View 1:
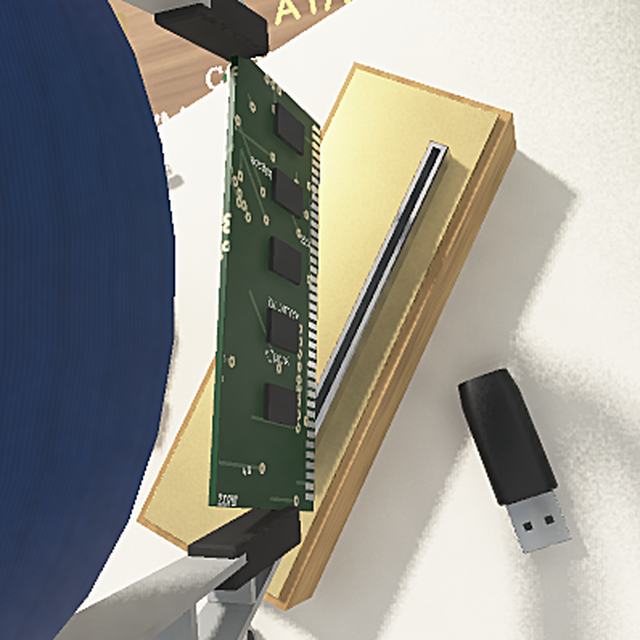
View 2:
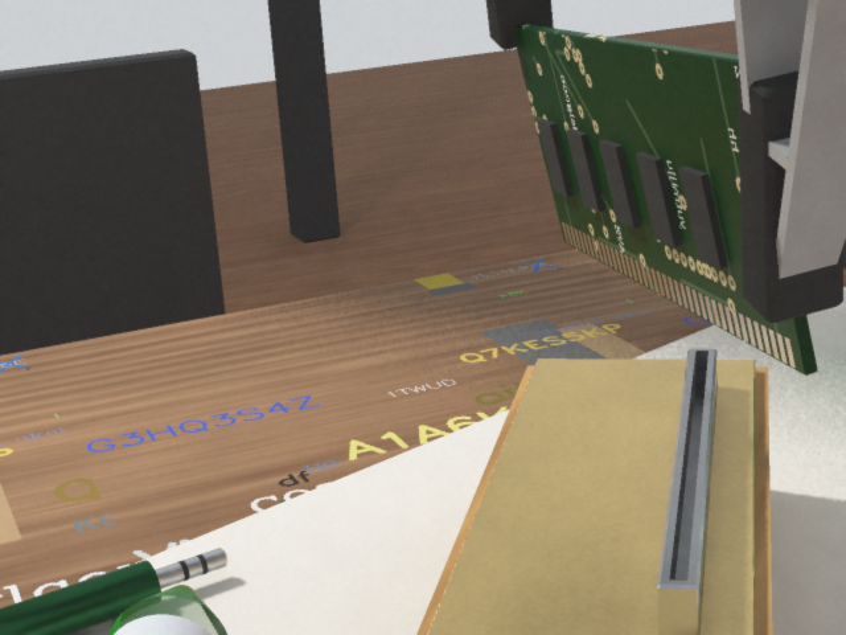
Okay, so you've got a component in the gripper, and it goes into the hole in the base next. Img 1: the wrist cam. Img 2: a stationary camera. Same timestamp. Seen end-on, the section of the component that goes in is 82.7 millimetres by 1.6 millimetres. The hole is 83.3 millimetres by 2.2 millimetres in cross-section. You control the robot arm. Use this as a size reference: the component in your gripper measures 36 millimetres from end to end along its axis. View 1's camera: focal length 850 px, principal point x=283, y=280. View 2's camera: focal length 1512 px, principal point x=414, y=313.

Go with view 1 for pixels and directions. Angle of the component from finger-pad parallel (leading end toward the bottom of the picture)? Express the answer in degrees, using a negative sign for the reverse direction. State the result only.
15
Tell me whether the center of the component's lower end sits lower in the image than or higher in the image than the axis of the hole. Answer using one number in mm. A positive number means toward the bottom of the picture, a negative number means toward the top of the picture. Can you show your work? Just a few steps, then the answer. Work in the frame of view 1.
Leading end at x=314, y=307, hole at x=364, y=305
Gap along the axis ≈ 25.2 mm
Pushed straight in, it lands at x=342, y=326
Its miss has a component of 20.4 px toward the bottom of the picture
Scale that way ≈ 4.16 px/mm
Offset = 20.4 / 4.16 = 4.9 mm
Answer: 4.9
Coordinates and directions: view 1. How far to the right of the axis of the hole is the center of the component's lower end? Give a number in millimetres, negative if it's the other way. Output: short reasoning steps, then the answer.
Leading end at x=314, y=307, hole at x=364, y=305
Gap along the axis ≈ 25.2 mm
Pushed straight in, it lands at x=342, y=326
Its miss has a component of 22.6 px left
Scale that way ≈ 4.14 px/mm
Offset = 22.6 / 4.14 = 5.5 mm
Answer: -5.5
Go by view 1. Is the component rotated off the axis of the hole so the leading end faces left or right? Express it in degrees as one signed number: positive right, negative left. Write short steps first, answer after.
Leading end at x=314, y=307
30 mm back along its center line: x=242, y=269
If it were straight, that would be at x=269, y=275
The difference has a component of 29.0 px left
At about 5.31 px/mm, that's 29.0 / 5.31 = 5.5 mm
Its back end leans asin(5.5 / 30) = 11° that way, so its leading end points right
Answer: 11
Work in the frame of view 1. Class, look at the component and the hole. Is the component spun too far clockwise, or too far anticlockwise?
anticlockwise
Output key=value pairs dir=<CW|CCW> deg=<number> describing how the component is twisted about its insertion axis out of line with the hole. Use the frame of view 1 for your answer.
dir=CCW deg=26
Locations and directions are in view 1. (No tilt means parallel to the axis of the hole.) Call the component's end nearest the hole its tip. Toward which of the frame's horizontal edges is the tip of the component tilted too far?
Toward the bottom edge
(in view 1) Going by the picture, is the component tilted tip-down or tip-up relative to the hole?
tip-down
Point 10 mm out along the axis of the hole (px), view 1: x=355, y=296
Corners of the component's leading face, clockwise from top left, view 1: x=314, y=135, x=320, y=133, x=314, y=501, x=307, y=501
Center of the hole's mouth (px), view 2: x=692, y=445
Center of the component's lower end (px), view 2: x=667, y=295
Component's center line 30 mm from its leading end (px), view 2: x=619, y=84
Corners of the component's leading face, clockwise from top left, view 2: x=568, y=245, x=577, y=242, x=810, y=367, x=797, y=372
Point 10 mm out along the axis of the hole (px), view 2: x=691, y=381
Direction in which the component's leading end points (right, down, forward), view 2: [0.26, 0.92, 0.28]
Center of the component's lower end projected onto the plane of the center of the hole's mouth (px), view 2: x=671, y=464
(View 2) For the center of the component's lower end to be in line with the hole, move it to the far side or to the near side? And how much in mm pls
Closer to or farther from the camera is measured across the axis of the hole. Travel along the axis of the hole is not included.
Far side, 6.7 mm
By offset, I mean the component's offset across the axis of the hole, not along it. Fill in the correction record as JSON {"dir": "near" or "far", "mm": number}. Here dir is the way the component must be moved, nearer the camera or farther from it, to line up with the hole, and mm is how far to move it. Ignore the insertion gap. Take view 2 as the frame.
{"dir": "far", "mm": 6.7}
